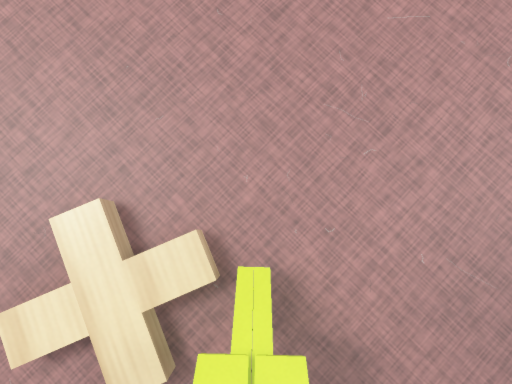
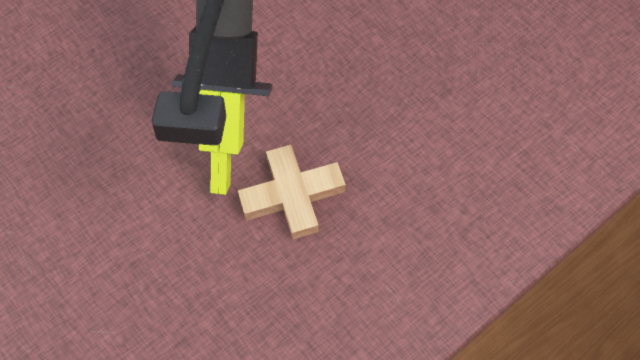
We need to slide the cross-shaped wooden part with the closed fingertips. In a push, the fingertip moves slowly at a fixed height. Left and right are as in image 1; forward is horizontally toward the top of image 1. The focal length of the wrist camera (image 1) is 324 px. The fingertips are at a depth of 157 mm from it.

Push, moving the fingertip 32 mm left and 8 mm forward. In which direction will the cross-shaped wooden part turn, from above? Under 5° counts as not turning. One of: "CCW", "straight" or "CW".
CCW
